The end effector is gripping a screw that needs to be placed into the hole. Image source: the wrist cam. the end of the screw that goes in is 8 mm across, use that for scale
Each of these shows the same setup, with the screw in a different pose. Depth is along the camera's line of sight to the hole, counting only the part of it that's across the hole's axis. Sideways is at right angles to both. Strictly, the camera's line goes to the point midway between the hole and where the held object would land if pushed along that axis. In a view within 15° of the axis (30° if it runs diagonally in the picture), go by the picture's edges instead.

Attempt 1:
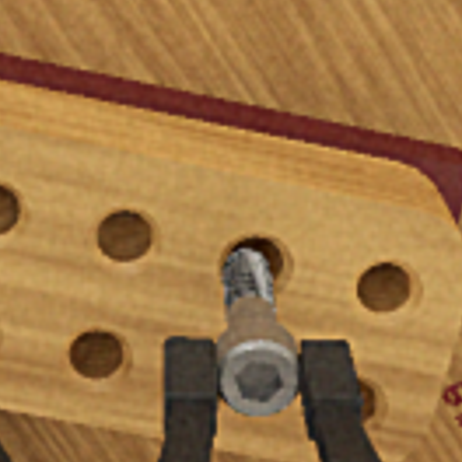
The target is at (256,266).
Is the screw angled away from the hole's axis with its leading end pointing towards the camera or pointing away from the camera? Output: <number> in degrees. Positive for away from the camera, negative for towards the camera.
0
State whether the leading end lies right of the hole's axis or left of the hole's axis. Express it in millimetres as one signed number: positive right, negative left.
-1.8
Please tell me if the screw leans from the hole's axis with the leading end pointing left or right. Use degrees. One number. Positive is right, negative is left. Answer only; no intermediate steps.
1
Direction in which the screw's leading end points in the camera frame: [0.00, -0.29, 0.96]

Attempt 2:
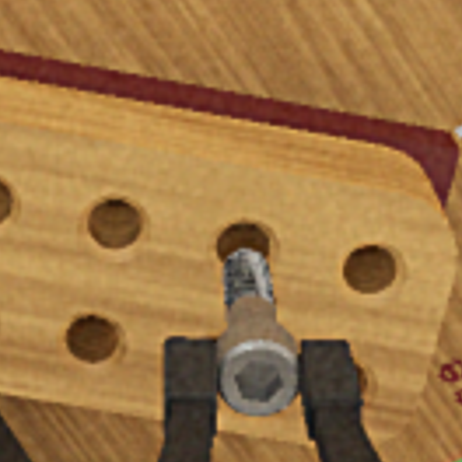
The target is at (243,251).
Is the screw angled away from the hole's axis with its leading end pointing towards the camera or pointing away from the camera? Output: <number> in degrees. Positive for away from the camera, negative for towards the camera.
0
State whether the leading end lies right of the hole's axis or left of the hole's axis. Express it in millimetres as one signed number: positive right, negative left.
0.0
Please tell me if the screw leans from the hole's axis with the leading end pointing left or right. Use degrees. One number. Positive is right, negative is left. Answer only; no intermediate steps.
0
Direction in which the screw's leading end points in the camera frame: [0.00, -0.29, 0.96]

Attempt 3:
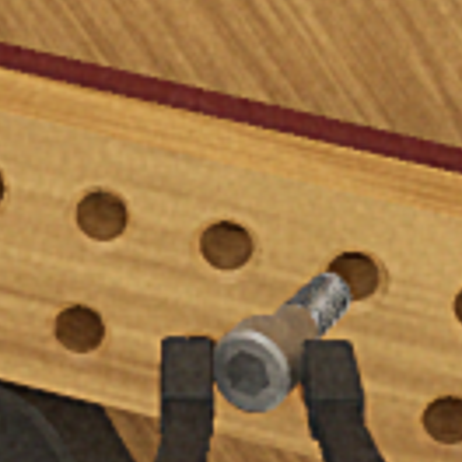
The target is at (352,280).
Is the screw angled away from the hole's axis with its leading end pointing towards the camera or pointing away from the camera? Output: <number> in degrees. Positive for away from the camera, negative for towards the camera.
5
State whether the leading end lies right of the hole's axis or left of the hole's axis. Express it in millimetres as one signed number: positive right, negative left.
-3.7
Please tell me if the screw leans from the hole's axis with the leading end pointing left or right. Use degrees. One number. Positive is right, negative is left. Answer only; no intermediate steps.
18
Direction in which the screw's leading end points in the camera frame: [0.44, -0.15, 0.88]

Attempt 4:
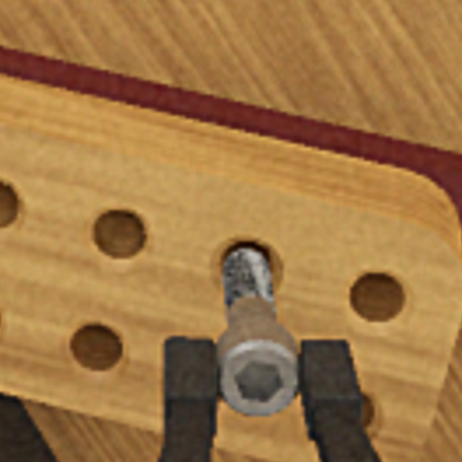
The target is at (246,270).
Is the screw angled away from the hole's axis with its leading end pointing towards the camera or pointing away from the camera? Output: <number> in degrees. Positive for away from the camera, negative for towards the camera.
2
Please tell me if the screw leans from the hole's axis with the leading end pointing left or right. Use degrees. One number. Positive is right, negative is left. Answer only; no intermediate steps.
-8
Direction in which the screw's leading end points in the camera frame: [0.00, -0.29, 0.96]

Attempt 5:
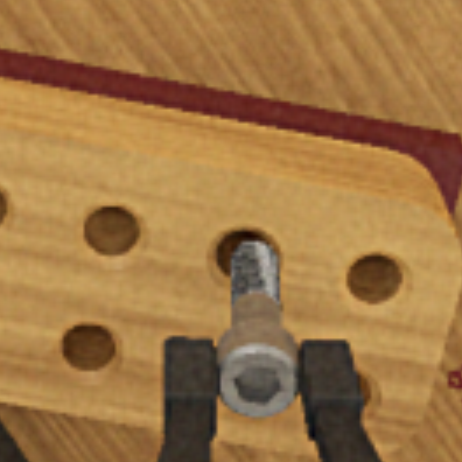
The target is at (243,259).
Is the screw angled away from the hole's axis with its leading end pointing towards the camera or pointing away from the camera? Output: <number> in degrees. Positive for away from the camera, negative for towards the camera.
-2
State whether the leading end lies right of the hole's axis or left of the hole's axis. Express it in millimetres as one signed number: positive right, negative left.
1.7
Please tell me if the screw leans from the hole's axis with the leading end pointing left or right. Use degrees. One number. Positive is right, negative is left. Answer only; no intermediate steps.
2
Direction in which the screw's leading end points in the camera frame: [0.05, -0.35, 0.94]

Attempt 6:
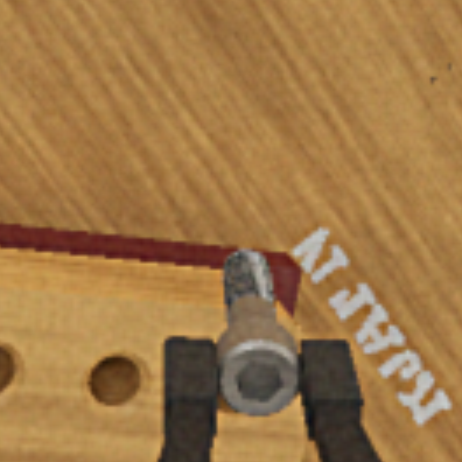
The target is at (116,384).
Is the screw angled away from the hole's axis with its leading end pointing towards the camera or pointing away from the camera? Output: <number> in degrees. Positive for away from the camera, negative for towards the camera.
0
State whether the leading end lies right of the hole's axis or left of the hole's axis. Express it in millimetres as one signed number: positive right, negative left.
28.6
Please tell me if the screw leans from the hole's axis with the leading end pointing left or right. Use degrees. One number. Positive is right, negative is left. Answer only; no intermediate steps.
14
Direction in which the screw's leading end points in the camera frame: [0.00, -0.29, 0.96]

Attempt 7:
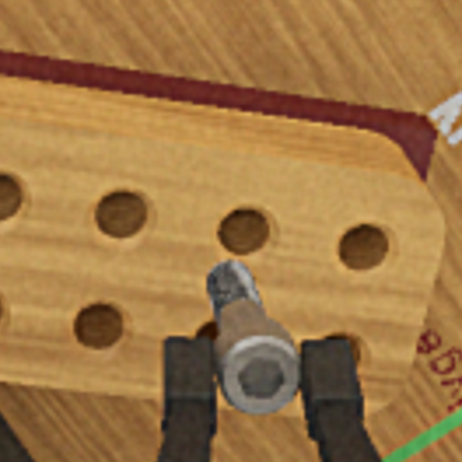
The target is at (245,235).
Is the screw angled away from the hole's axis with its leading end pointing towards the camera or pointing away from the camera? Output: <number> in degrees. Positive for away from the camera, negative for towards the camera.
4
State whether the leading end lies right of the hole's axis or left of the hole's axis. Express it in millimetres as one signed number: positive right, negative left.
-5.0
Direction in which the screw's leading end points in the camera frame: [-0.09, -0.22, 0.97]

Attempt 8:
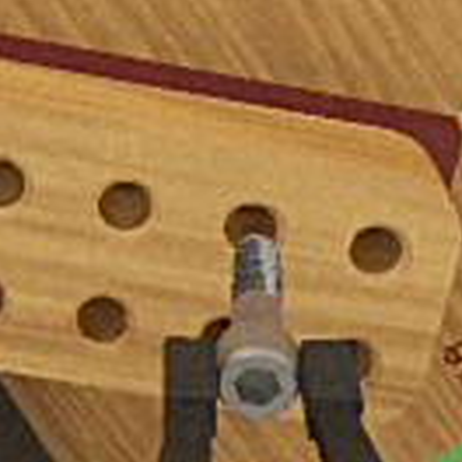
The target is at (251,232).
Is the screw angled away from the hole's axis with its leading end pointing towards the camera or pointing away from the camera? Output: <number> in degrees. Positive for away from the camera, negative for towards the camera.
-6
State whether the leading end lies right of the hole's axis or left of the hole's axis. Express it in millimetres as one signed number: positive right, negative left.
0.3
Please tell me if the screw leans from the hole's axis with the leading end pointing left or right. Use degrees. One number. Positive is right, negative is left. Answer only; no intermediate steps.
4
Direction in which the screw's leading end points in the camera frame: [0.06, -0.39, 0.92]
